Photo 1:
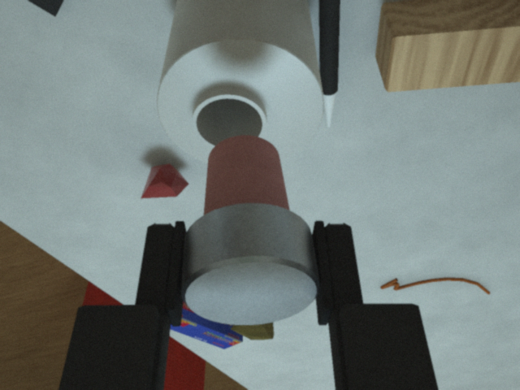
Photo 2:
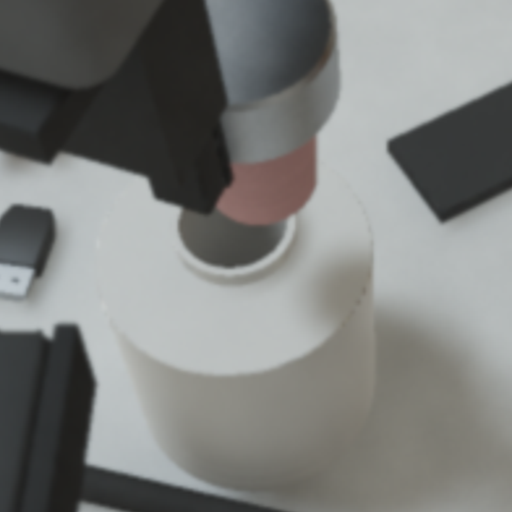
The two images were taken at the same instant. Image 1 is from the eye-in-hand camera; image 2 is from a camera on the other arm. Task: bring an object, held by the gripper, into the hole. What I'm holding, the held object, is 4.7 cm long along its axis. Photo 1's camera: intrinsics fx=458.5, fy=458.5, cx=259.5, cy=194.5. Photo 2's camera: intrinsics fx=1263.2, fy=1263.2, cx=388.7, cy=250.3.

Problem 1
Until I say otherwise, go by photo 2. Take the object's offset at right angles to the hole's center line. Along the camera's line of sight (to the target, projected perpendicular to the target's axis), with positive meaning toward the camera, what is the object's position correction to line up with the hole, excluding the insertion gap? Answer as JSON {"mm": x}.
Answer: {"mm": -12}
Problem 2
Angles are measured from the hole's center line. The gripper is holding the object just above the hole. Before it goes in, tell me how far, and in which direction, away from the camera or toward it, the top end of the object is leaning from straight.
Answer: 2 degrees, toward the camera
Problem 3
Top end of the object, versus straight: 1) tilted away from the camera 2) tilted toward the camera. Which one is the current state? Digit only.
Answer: 2
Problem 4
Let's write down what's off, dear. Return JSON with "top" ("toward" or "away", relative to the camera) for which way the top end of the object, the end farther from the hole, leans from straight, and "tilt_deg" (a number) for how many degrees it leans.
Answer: {"top": "toward", "tilt_deg": 2}
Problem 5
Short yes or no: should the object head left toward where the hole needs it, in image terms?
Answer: Yes
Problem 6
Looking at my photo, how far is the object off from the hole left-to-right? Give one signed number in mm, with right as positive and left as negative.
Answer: +8 mm
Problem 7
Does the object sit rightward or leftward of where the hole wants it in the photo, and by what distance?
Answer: Rightward, 8 mm
